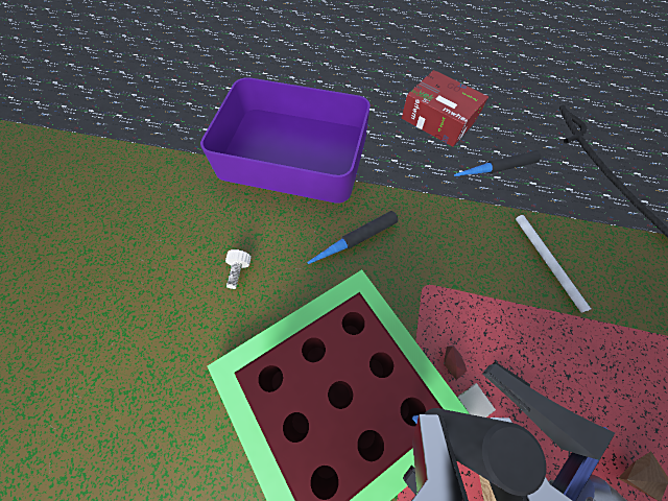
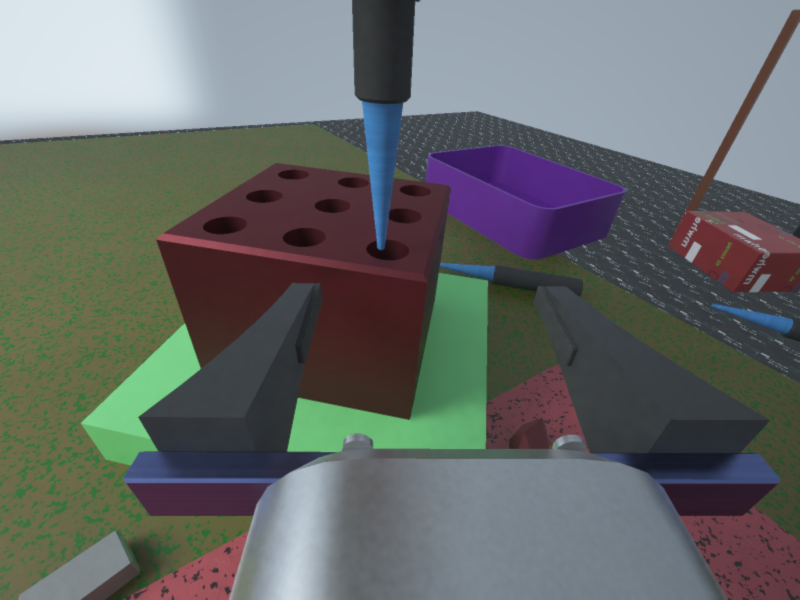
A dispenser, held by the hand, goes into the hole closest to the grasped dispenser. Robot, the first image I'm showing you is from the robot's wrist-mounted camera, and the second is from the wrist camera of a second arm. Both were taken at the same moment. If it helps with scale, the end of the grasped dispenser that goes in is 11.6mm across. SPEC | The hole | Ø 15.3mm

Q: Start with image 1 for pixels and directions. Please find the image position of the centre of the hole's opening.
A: (413, 411)
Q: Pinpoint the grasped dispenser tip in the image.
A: (414, 418)
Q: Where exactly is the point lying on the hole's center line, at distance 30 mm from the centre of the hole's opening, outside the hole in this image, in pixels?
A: (427, 414)
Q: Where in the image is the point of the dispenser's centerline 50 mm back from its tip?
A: (440, 428)
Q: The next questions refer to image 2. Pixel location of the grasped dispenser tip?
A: (381, 247)
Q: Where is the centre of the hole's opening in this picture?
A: (387, 249)
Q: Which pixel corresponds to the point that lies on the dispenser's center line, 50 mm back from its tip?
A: (382, 82)
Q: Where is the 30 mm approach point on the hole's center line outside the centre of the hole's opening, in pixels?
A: (392, 163)
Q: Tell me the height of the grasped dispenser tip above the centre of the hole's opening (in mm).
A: 2 mm
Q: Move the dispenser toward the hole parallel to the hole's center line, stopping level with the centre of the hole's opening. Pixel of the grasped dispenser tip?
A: (381, 252)
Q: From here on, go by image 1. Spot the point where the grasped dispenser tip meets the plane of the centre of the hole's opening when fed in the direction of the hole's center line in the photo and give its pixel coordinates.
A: (413, 418)
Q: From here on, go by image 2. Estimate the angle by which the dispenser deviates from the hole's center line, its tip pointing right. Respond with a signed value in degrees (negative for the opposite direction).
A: +1
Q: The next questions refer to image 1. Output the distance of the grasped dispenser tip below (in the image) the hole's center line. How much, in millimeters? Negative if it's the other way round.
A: +3
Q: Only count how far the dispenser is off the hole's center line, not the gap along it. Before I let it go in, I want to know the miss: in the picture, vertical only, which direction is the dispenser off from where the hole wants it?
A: Down
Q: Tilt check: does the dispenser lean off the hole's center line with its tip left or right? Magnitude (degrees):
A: right, 1°
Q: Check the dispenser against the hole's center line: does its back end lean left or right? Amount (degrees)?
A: left, 1°
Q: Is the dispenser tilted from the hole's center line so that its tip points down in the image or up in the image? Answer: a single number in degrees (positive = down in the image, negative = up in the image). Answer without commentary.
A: -1
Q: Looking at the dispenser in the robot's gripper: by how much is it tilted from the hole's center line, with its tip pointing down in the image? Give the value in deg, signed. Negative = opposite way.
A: -1
